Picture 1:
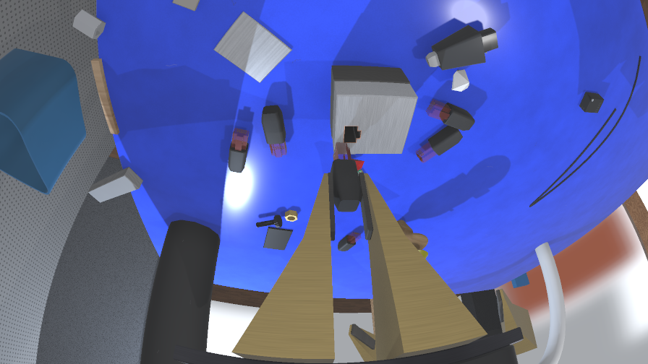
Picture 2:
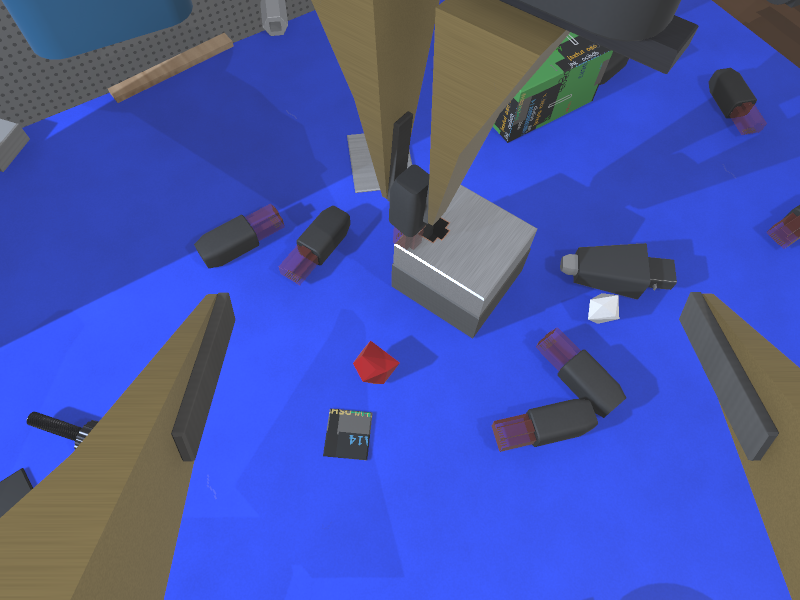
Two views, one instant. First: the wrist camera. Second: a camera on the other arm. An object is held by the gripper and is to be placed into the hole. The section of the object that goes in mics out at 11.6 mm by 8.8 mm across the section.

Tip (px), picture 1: [339, 149]
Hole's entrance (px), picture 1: [350, 134]
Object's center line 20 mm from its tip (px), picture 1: [343, 173]
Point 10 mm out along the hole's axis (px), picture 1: [352, 146]
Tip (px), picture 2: [407, 239]
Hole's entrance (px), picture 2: [434, 228]
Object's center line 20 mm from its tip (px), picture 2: [410, 212]
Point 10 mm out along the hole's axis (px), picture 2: [435, 214]
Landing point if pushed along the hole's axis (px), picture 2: [407, 239]
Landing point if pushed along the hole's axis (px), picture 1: [339, 148]

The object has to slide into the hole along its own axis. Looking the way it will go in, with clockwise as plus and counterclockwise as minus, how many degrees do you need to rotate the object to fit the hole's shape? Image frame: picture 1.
-7°

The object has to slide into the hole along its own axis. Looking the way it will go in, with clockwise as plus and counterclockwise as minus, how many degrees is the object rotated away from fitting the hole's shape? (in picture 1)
+7°

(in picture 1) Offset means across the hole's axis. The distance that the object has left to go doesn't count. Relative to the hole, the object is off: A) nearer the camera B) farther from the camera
B

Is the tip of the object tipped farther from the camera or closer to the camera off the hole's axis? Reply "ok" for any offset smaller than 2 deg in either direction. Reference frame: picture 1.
ok

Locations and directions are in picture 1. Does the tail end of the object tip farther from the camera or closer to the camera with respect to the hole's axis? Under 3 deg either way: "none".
none

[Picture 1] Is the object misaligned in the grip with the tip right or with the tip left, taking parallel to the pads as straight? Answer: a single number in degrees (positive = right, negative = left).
-3
